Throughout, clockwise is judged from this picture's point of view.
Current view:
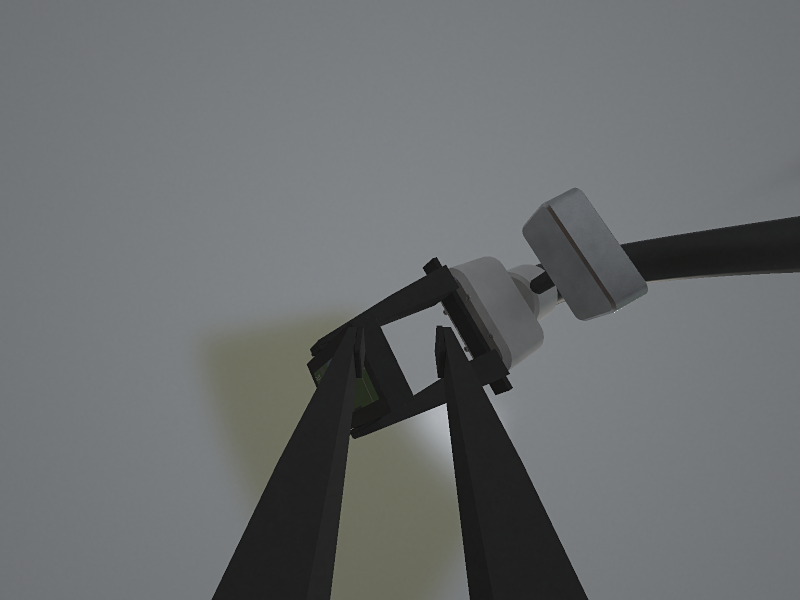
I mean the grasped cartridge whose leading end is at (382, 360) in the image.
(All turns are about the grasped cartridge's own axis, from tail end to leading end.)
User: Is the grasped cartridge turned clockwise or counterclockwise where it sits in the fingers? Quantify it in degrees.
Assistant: clockwise, 2 degrees
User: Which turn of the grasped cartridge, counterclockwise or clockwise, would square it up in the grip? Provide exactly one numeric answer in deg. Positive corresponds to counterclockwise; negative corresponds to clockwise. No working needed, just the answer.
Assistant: 2
